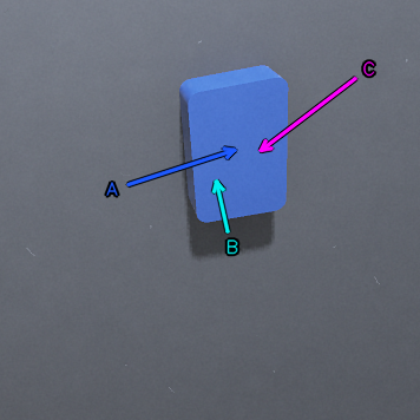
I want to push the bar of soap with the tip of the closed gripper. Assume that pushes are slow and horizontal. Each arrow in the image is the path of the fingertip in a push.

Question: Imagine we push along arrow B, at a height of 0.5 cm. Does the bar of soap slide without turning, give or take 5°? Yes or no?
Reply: No
